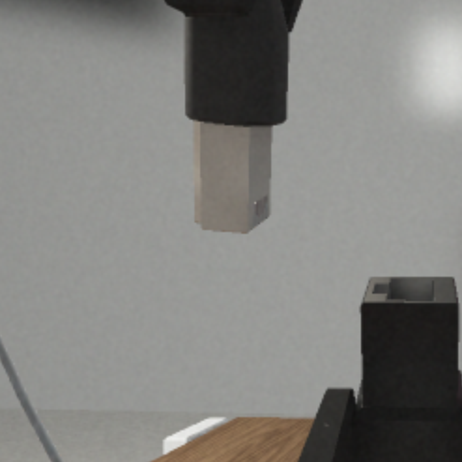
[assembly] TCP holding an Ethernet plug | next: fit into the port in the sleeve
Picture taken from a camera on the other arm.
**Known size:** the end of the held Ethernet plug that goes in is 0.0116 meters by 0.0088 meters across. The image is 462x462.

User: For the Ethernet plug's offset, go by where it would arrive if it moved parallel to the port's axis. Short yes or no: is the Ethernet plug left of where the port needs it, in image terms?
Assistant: Yes
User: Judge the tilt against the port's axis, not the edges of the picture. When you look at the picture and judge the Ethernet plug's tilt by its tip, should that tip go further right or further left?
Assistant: The tip should go further right.
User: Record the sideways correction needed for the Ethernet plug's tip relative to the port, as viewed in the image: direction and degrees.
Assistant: Right, 5°
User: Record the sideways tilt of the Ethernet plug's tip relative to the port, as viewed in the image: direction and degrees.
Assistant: Left, 5°
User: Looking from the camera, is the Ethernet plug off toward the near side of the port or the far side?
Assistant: Far side
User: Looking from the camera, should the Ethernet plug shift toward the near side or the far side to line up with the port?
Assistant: Near side
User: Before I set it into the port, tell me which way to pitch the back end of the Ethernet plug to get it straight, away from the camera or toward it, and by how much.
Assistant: Away from the camera by 3°
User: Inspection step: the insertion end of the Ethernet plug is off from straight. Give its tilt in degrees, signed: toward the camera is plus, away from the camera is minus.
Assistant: -3°
